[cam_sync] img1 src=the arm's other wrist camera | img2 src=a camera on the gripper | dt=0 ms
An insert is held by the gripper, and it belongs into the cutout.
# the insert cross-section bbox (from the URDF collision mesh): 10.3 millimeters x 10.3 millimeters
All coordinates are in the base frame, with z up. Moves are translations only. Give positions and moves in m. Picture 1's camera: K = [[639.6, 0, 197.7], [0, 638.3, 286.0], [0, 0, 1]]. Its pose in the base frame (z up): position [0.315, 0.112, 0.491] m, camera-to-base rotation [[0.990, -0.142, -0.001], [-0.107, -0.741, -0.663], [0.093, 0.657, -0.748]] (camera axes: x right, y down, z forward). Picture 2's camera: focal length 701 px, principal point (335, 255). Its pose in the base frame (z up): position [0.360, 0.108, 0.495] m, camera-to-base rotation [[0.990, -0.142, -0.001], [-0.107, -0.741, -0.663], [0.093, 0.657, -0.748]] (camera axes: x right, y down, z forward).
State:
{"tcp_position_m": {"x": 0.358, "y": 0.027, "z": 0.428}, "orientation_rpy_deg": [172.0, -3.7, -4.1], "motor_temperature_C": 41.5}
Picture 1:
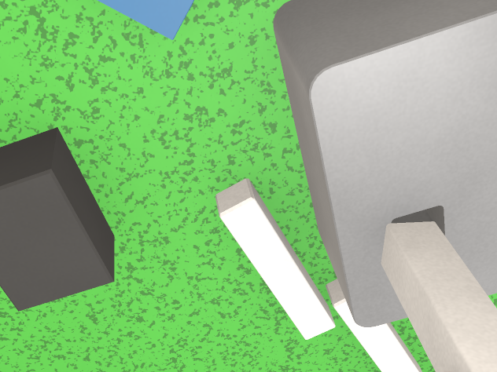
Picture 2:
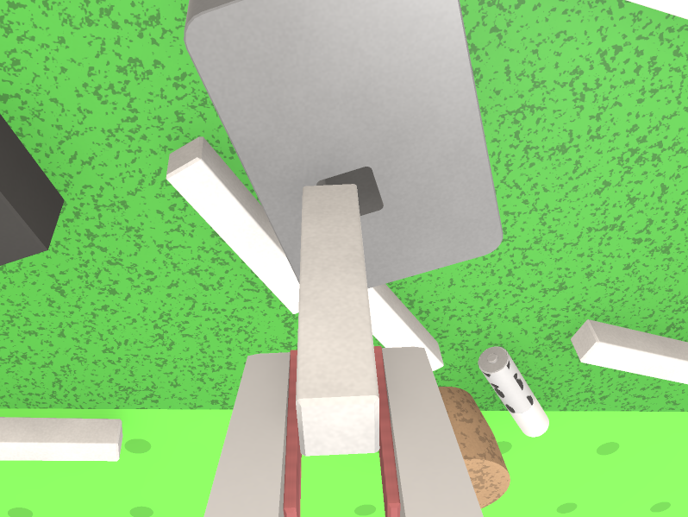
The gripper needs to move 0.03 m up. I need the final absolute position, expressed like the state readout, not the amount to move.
{"x": 0.358, "y": 0.027, "z": 0.458}
